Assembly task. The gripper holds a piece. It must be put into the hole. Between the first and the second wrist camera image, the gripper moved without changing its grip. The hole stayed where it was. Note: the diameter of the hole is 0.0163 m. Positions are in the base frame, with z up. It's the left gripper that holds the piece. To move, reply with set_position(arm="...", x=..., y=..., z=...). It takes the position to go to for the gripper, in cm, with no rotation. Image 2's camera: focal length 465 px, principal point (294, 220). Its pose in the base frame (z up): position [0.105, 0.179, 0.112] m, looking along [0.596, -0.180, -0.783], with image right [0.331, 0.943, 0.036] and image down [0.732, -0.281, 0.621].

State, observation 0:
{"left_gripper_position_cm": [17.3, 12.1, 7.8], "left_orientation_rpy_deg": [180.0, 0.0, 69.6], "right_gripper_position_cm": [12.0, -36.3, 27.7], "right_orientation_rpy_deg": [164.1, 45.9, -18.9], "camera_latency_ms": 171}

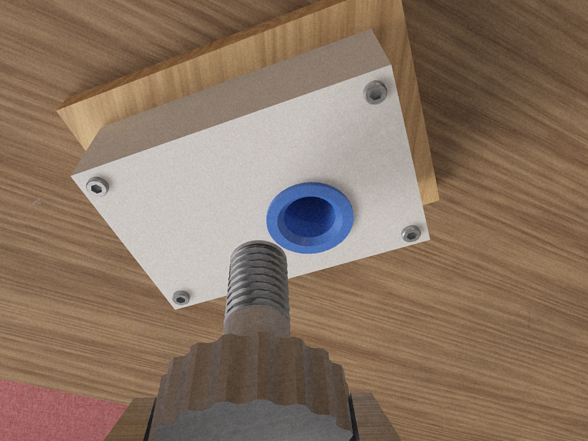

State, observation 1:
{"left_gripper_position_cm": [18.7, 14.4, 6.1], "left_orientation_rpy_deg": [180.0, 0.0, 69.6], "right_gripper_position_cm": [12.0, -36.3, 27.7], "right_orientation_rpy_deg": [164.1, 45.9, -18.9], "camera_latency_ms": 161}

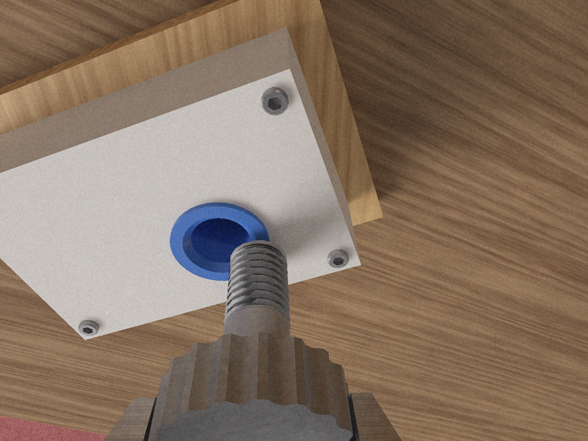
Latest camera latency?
161 ms

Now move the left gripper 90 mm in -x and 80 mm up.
set_position(arm="left", x=9.7, y=14.4, z=14.1)
